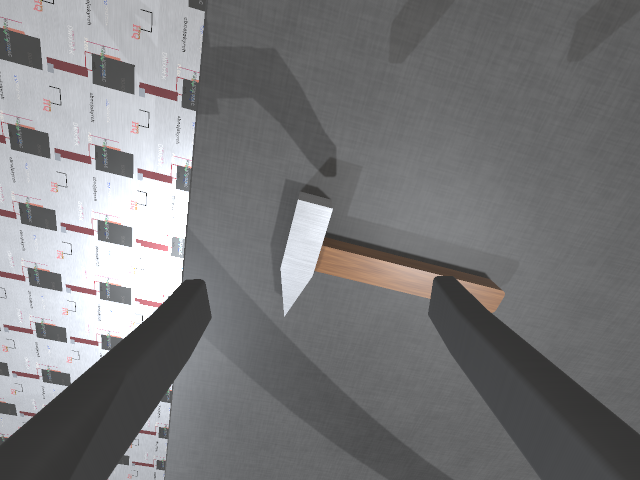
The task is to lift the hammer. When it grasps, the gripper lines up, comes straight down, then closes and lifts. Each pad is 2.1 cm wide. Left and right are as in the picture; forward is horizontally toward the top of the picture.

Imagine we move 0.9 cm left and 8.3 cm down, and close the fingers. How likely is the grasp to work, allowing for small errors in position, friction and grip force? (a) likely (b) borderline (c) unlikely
b

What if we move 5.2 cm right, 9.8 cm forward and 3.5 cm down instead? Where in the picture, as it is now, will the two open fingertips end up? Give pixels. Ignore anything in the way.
(329, 49) and (557, 47)

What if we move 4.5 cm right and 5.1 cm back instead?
(315, 387) and (507, 384)
